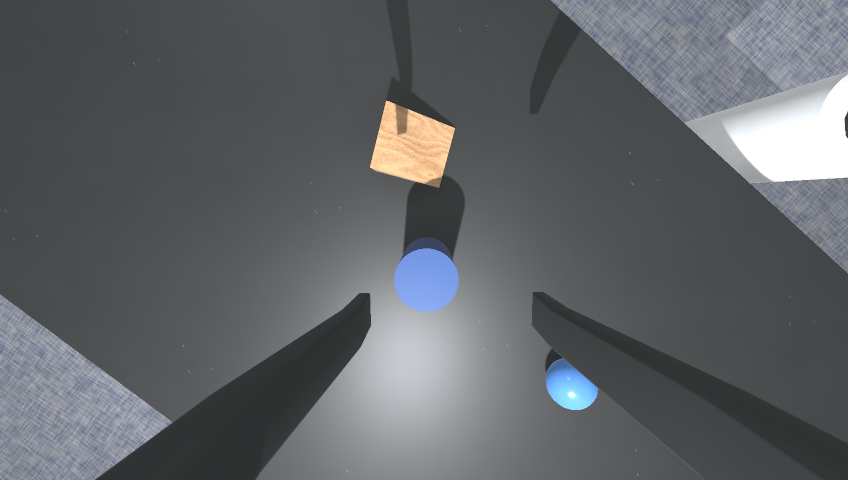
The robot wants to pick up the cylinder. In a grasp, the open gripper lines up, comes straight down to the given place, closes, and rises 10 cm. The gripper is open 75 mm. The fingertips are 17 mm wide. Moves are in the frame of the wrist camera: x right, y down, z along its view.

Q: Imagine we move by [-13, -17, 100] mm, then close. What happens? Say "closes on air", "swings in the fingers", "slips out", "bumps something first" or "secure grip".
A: secure grip
